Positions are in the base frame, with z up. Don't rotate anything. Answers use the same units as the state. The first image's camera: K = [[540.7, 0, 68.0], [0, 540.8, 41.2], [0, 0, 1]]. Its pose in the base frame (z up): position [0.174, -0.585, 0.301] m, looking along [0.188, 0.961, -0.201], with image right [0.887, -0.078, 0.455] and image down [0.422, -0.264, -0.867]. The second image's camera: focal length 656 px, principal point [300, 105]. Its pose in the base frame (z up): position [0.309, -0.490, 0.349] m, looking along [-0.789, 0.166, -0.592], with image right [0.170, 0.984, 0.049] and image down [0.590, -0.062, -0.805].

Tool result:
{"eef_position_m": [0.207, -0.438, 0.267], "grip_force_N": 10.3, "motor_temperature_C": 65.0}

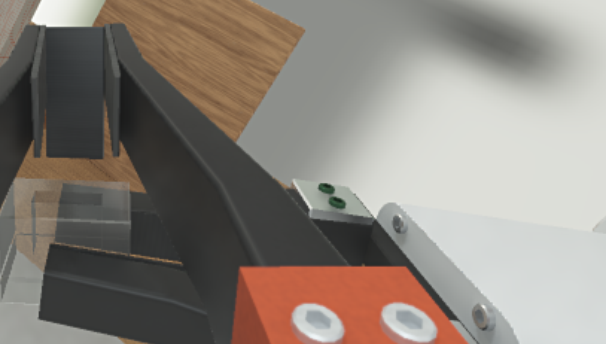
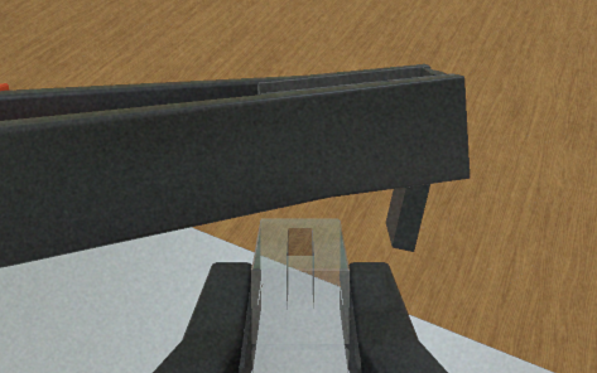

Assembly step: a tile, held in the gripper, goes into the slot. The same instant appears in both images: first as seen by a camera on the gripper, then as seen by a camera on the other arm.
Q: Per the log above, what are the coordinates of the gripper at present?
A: [0.207, -0.438, 0.267]
